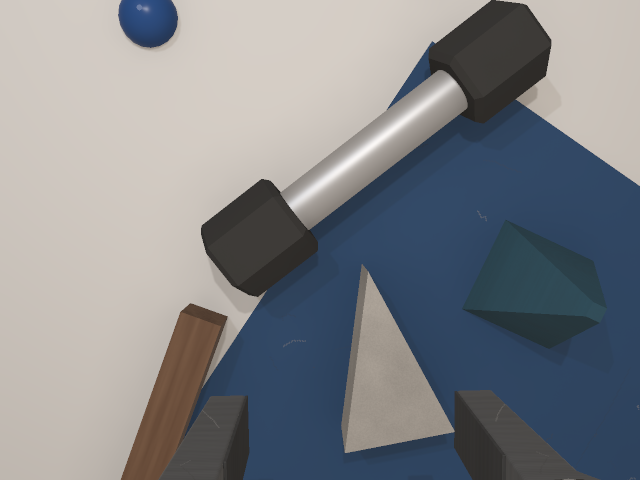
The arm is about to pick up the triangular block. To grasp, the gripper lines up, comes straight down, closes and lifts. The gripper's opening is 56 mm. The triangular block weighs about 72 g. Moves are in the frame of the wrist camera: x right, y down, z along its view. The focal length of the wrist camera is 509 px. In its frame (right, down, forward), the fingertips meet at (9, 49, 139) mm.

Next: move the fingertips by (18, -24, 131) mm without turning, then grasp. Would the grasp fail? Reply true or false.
false

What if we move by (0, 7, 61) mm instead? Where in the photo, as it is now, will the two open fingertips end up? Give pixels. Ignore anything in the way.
(270, 385) and (413, 382)

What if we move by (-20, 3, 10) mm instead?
(186, 421) and (378, 417)

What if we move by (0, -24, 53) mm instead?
(269, 309) and (417, 307)

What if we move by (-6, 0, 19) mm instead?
(237, 401) and (417, 397)
